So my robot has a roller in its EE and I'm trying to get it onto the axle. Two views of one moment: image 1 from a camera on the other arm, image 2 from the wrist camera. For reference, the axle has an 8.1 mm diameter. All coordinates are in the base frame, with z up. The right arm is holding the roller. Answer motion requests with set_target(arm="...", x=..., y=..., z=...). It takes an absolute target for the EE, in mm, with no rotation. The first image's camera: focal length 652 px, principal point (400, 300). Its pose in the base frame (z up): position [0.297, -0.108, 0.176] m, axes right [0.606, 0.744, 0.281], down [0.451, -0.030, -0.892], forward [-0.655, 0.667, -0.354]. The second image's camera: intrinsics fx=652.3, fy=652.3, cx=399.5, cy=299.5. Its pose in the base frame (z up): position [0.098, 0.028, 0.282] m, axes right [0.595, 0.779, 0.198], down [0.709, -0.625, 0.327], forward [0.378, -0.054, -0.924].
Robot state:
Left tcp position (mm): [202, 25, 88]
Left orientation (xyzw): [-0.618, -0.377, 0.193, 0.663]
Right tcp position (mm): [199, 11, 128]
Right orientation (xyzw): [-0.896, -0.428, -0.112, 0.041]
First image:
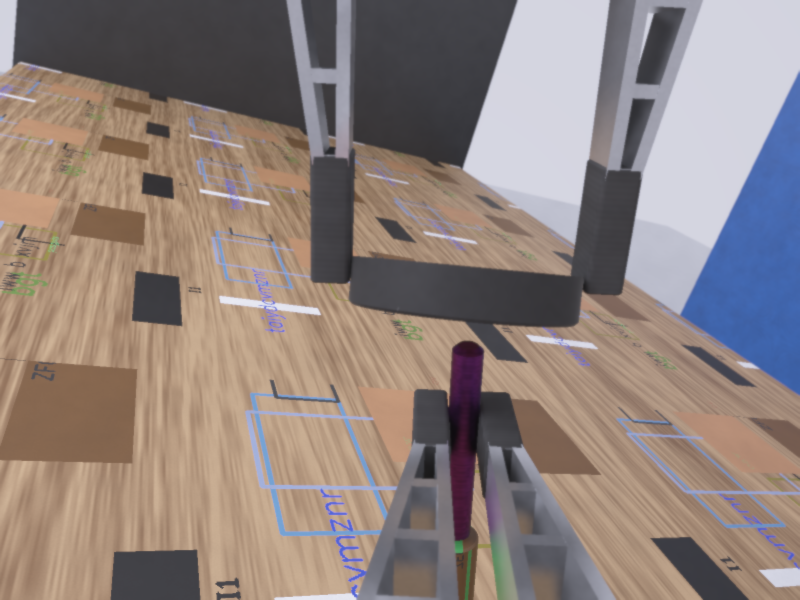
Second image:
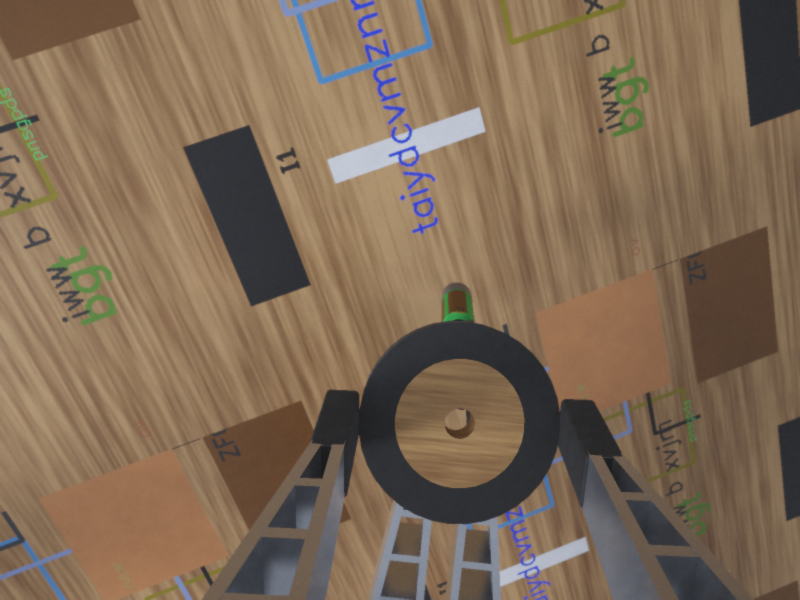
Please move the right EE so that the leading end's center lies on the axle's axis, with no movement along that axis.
set_target(arm="right", x=200, y=13, z=129)
